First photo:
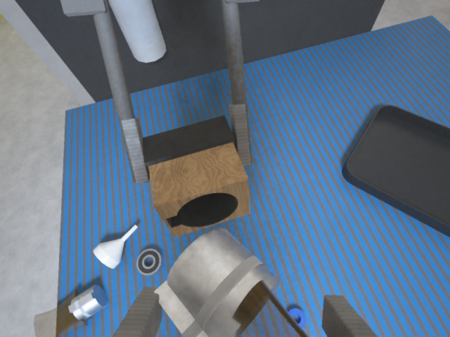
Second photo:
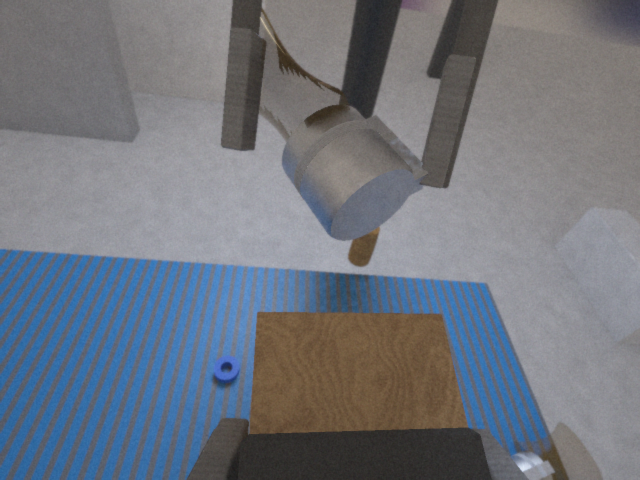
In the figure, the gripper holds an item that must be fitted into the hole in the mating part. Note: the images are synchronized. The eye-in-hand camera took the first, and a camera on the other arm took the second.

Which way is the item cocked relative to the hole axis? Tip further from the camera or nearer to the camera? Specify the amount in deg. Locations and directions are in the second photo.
further, 7°

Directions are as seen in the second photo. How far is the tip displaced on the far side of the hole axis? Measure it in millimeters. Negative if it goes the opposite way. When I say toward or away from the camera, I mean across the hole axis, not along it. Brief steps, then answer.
The second photo: tip at [373, 207], hole at [339, 336]
The first photo: tip at [197, 257], hole at [208, 211]
Let g be the gap along the axis, d the offset away from the second photo's camera, and s the offset to the right in the second photo
s ≈ 13.5 mm
In the second photo it looks 35.1 mm out along the axis: 0.95 g - 0.31 d + 0.02 s = 35.1
In the first photo it looks 15.7 mm out along the axis: 0.88 g + 0.46 d - 0.11 s = 15.7
Solving: g = 30.1 mm, d = -20.2 mm
Answer: -20.2

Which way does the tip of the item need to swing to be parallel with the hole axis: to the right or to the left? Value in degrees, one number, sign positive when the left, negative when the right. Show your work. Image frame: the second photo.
Tip at [373, 207]
50 mm back along its center line: [291, 106]
If it were straight, that would be at [357, 100]
The difference has a component of 64.8 px to the left
At about 2.8 px/mm, that's 64.8 / 2.8 = 23.1 mm
Its tail end leans asin(23.1 / 50) = 28° that way, so its tip points to the right
Answer: 28

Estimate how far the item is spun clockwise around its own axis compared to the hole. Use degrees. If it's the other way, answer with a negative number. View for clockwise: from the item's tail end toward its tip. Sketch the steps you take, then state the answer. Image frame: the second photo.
Across its tip, its midline runs from [323, 232] to [418, 184]
Matched to the hole, that would run from [324, 228] to [416, 189]
So it's rolled about 8° clockwise
Answer: 8
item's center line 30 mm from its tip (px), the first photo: [256, 320]
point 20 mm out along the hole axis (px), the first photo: [218, 246]
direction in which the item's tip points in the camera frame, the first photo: [-0.70, -0.54, 0.47]
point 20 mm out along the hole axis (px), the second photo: [335, 275]
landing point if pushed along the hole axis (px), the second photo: [387, 305]
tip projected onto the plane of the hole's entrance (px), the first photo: [183, 193]
